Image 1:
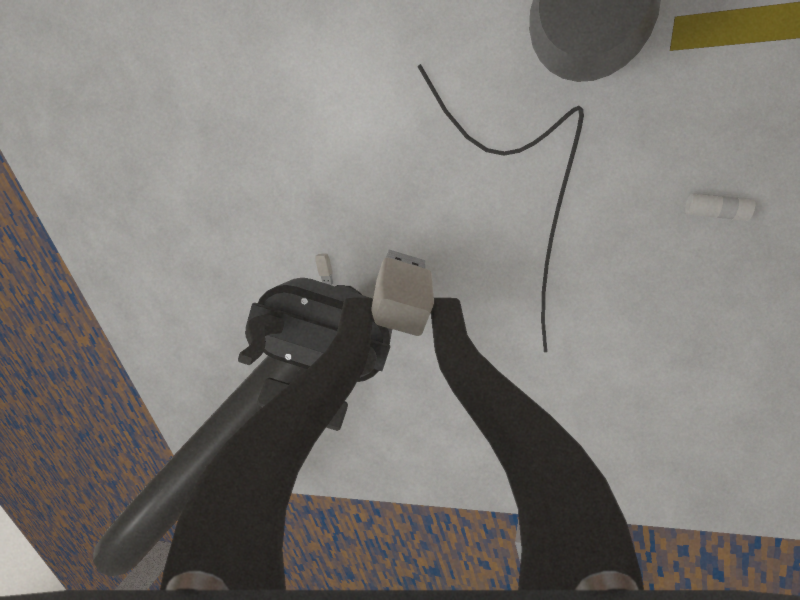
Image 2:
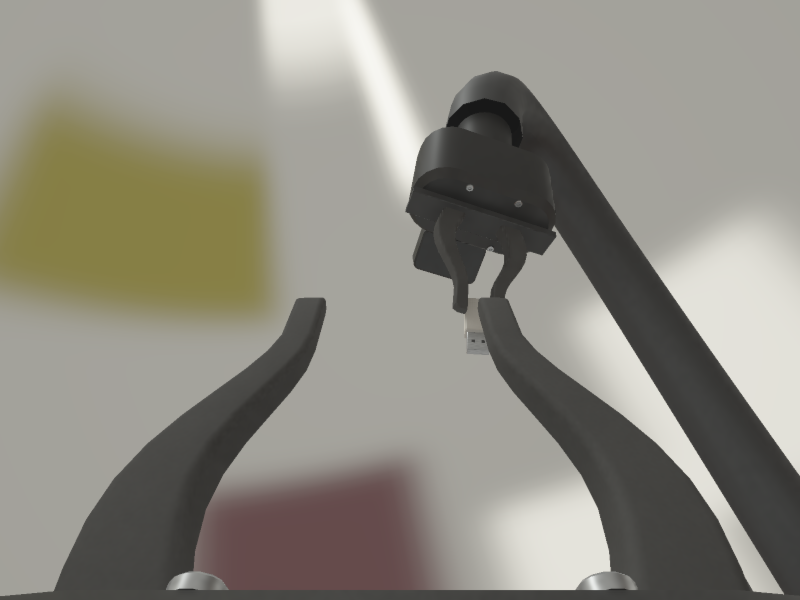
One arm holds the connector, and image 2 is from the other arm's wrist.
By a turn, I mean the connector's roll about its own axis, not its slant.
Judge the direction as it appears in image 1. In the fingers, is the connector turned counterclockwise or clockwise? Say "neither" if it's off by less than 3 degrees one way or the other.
Clockwise

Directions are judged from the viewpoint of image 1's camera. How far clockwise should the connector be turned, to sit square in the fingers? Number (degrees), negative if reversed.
-17
